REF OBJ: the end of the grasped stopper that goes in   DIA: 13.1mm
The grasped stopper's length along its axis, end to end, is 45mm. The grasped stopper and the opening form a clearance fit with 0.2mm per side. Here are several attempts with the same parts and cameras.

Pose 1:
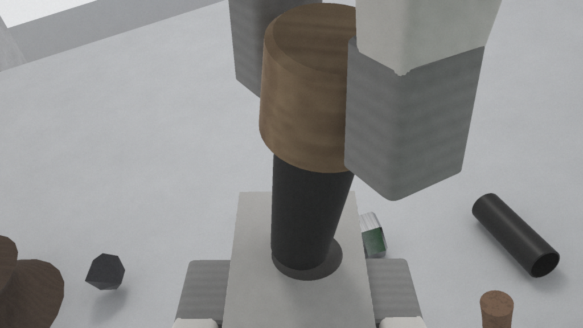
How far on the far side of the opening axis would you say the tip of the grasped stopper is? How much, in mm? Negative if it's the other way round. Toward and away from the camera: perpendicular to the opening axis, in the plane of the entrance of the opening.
0.9
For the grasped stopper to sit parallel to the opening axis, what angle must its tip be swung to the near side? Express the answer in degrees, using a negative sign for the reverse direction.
10
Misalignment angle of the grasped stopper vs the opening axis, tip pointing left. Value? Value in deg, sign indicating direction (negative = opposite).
6
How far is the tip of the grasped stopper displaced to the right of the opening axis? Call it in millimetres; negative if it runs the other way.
-1.3
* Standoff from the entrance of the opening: 1.3 mm

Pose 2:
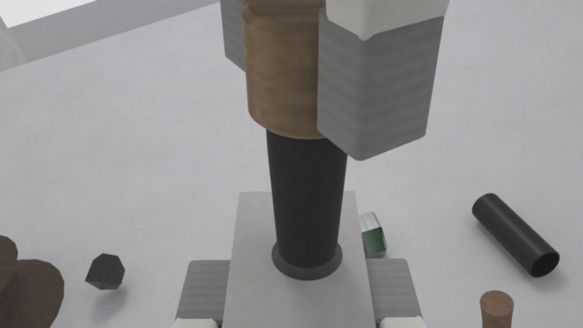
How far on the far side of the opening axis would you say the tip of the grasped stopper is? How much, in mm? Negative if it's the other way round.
0.0
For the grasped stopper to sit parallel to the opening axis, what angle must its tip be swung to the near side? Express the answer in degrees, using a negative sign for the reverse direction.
0
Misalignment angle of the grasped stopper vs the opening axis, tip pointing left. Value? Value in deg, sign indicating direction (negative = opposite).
0
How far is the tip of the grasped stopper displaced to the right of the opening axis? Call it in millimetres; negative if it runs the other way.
0.0
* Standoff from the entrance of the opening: 2.0 mm

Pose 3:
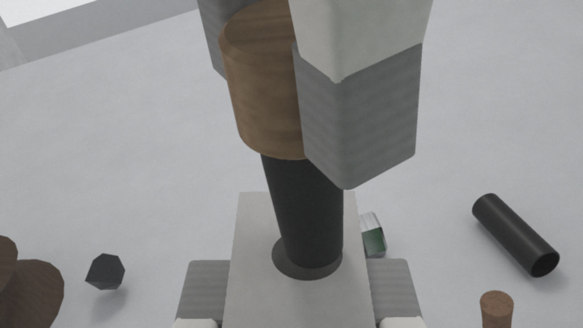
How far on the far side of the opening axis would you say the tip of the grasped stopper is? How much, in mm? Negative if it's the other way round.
0.9
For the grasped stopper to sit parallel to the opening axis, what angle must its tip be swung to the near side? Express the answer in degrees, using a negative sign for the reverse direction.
7
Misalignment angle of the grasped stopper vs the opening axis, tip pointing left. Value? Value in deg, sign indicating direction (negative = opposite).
-5
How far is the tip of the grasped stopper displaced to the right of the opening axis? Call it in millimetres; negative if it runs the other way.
1.2
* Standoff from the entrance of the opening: 1.5 mm

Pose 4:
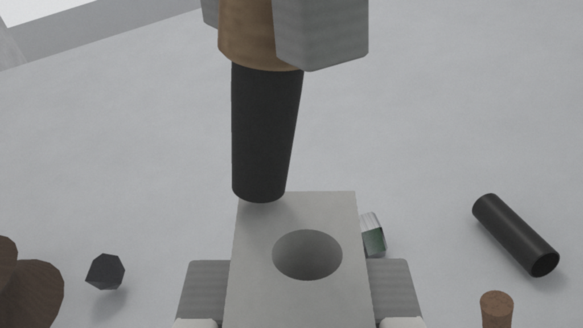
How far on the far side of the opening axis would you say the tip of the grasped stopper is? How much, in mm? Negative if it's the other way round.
15.2
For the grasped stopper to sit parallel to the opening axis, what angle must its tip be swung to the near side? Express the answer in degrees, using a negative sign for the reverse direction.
-4
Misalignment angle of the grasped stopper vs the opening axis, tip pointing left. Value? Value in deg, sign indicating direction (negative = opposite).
6
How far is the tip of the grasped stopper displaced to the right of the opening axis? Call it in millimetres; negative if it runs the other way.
-9.1
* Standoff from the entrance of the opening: 4.1 mm

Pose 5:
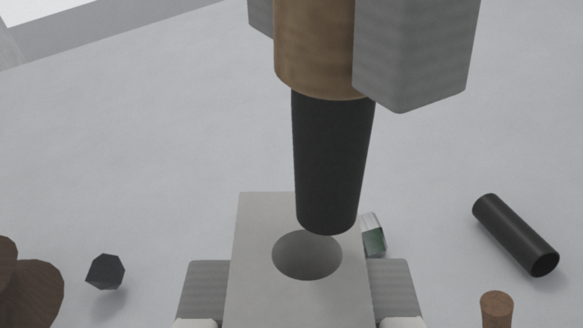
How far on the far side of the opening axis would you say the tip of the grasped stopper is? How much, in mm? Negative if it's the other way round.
2.7
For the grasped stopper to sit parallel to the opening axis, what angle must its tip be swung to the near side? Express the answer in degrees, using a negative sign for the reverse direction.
2
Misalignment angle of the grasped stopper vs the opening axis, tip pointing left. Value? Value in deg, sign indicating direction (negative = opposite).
1
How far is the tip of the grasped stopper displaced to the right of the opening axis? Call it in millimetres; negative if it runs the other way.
3.4
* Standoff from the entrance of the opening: 7.5 mm

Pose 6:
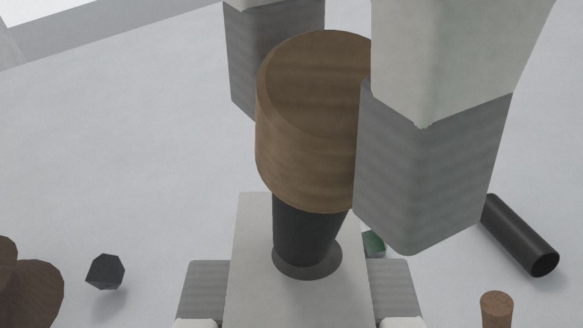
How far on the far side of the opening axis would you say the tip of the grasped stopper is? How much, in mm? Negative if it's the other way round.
1.4
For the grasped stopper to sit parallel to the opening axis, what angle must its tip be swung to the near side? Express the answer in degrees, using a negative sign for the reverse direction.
23
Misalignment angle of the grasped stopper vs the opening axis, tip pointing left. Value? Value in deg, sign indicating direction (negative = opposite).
5
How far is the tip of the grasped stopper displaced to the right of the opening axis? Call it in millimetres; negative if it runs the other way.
-0.9
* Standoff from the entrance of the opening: 2.3 mm

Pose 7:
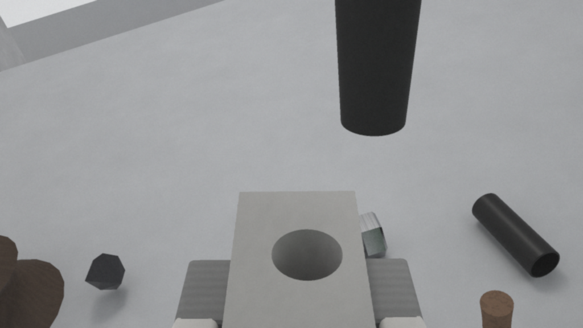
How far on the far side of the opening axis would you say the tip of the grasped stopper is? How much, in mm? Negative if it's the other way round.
8.3
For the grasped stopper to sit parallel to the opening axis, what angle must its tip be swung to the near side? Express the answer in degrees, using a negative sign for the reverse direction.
-3
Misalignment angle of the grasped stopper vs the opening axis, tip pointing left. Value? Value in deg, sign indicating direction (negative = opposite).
-2
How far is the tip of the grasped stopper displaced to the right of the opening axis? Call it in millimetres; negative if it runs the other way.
10.5
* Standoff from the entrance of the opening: 24.5 mm

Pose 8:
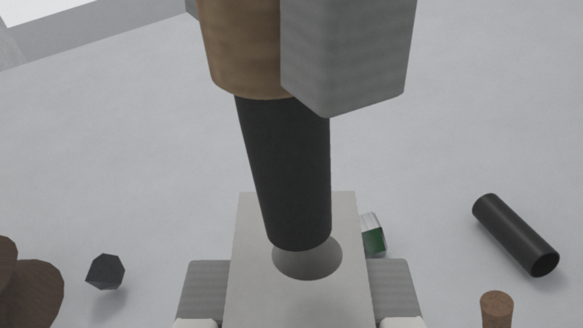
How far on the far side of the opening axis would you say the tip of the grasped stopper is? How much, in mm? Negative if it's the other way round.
-5.0
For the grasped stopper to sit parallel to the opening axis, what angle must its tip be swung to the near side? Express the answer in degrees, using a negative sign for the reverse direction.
-1
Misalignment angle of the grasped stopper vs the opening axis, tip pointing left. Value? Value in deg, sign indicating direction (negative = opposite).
-5
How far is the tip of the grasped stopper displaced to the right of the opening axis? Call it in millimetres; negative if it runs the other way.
-1.4
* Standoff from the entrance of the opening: 11.0 mm
